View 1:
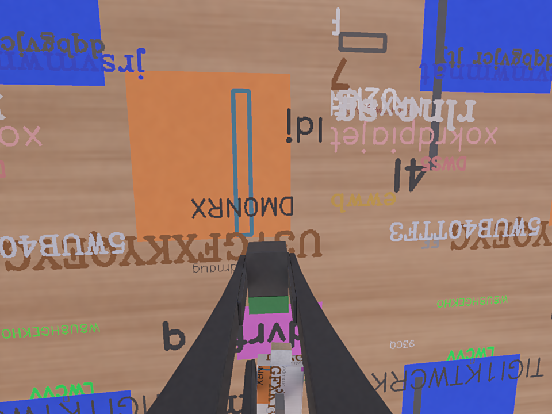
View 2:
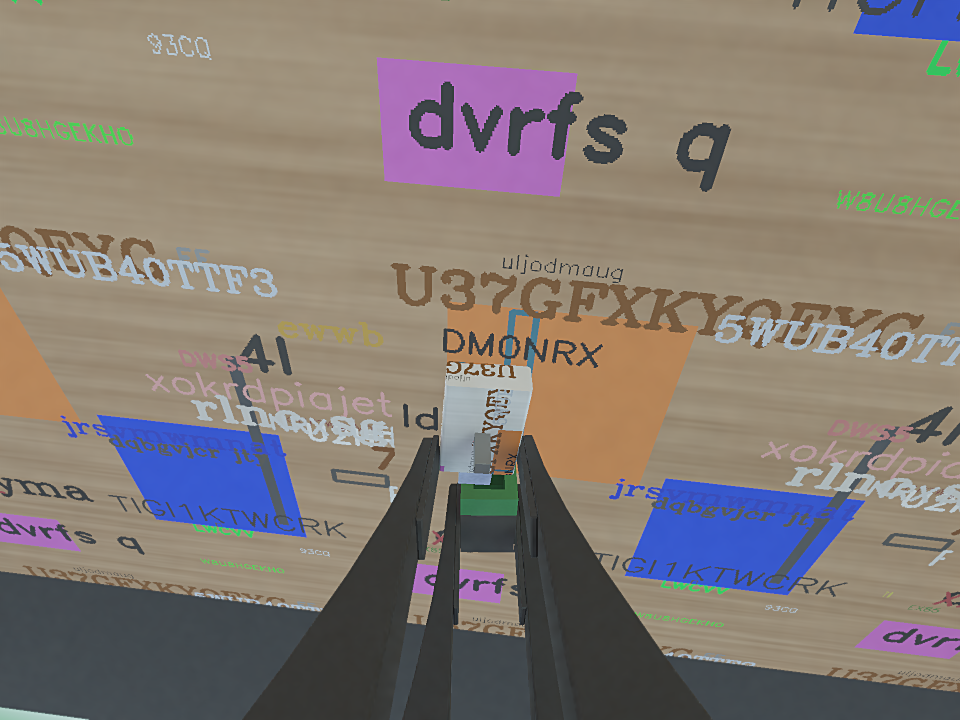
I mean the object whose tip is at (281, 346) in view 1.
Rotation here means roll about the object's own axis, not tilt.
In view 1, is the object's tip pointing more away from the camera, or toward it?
toward
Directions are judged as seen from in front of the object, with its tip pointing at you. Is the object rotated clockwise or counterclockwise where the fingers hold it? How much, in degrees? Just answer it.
counterclockwise, 0.3 degrees
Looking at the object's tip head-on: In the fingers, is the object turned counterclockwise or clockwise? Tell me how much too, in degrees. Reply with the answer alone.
counterclockwise, 0.3 degrees
